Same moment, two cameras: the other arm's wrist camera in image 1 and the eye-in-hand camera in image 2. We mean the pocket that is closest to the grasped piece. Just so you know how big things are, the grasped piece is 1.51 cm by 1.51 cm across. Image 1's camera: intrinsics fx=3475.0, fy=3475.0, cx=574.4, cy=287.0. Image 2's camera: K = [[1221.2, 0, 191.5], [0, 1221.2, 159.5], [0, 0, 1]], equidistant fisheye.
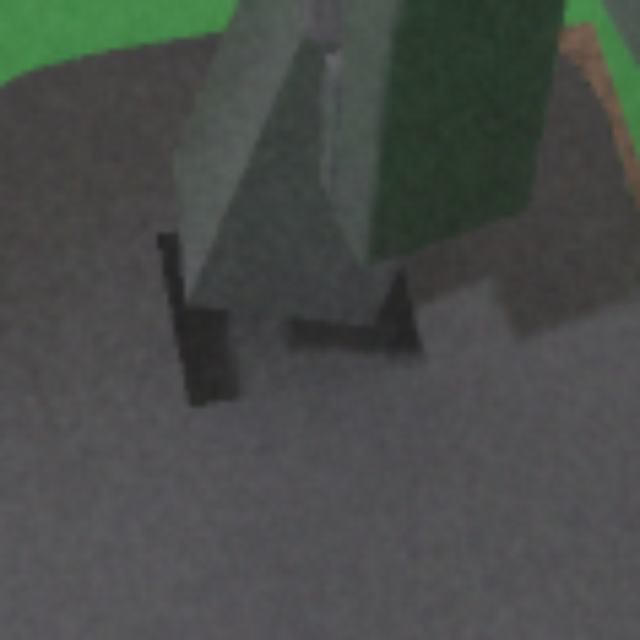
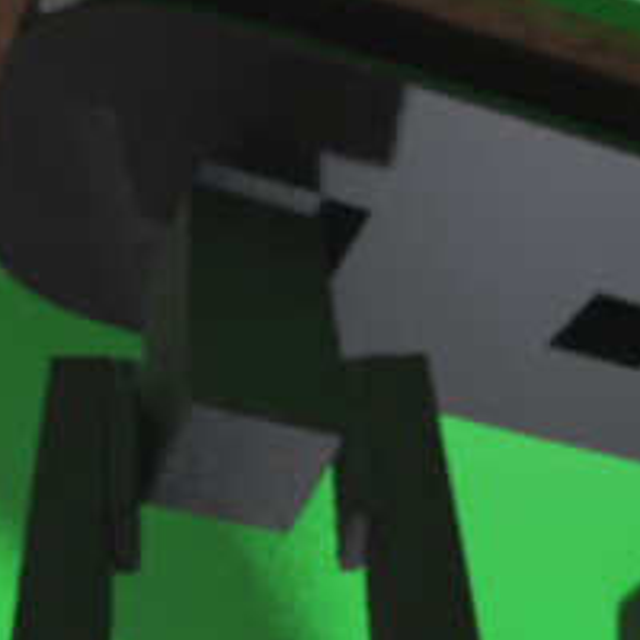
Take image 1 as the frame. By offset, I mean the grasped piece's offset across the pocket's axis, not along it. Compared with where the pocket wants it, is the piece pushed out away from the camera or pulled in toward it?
Pushed out
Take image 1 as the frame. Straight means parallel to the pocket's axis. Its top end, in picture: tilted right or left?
right
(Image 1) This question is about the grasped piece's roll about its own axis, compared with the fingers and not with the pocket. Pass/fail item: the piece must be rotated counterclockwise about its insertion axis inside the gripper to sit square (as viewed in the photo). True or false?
True
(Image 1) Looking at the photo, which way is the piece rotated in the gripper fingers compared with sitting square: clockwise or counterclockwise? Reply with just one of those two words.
clockwise
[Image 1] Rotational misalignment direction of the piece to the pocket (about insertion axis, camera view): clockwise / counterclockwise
clockwise
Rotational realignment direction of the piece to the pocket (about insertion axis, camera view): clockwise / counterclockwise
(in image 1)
counterclockwise
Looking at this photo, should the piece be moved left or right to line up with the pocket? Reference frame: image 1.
It should be moved right.
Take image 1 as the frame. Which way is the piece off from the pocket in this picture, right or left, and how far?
Left, 1.1 mm
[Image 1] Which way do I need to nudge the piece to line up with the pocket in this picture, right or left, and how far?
Right, 1.1 mm
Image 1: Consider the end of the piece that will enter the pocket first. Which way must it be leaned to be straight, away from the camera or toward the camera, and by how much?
Toward the camera, 5°
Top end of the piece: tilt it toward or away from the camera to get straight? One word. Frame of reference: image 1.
away
